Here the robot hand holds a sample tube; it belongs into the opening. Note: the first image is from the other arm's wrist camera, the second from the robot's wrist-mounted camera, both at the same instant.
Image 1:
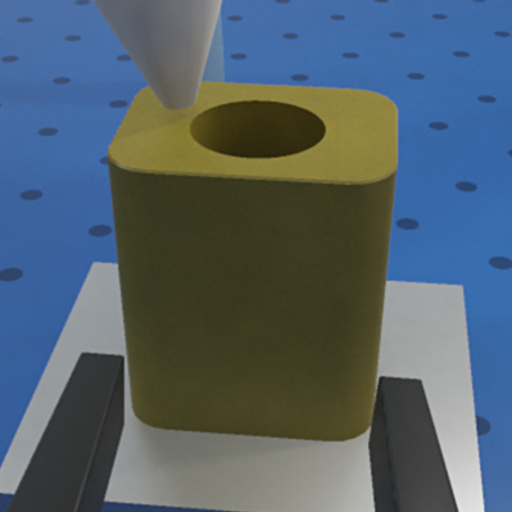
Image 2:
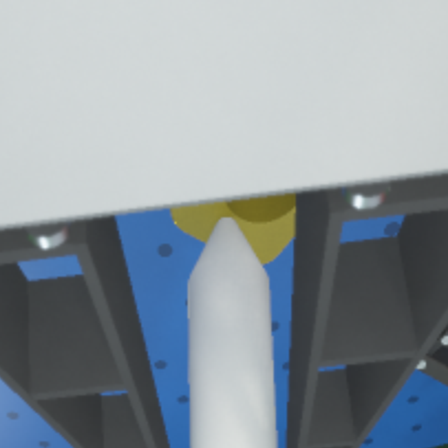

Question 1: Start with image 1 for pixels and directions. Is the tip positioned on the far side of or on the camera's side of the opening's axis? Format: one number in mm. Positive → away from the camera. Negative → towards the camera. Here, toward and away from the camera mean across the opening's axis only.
6.1
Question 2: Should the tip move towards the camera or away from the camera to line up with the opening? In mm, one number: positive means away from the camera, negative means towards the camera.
-6.1
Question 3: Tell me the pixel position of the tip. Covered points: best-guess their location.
(179, 102)
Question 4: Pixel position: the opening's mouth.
(257, 127)
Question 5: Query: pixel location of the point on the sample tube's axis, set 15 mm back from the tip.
(166, 26)
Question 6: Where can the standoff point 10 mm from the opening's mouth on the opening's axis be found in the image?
(257, 77)
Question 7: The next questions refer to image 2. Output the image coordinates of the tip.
(226, 225)
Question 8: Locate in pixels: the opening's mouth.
(264, 184)
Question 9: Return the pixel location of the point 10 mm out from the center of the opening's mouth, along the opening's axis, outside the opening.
(268, 208)
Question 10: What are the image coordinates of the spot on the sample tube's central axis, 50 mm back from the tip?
(230, 362)
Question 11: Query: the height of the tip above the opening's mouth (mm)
2.6 mm
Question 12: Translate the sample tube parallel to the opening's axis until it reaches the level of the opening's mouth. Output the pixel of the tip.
(225, 219)
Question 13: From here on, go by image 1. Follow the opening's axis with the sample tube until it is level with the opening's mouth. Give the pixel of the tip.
(180, 115)
